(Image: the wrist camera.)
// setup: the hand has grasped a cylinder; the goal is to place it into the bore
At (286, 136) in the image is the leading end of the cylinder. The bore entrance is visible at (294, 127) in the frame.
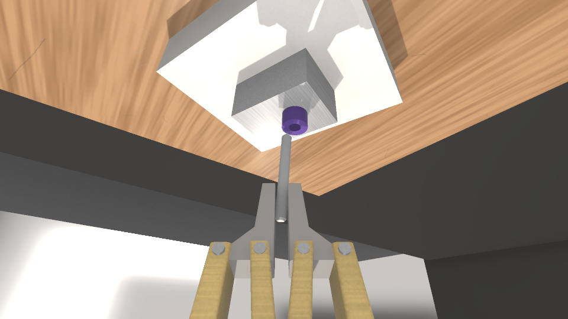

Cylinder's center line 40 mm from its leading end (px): (281, 205)
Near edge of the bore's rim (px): (294, 123)
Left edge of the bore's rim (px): (288, 127)
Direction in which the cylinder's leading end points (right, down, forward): [0.07, -0.85, 0.51]
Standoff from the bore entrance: 1.9 mm
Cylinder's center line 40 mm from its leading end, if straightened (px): (285, 205)
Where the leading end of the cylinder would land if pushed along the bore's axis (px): (286, 133)

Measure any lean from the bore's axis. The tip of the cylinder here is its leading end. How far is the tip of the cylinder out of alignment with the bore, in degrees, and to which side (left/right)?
2.5 degrees, right

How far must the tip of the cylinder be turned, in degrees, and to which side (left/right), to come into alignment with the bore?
2.5 degrees, left

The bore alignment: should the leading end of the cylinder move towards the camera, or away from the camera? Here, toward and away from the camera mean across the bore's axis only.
Towards

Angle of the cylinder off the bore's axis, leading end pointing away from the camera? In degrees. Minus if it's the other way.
-0.4

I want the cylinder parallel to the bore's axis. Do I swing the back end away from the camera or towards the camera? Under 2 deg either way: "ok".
ok
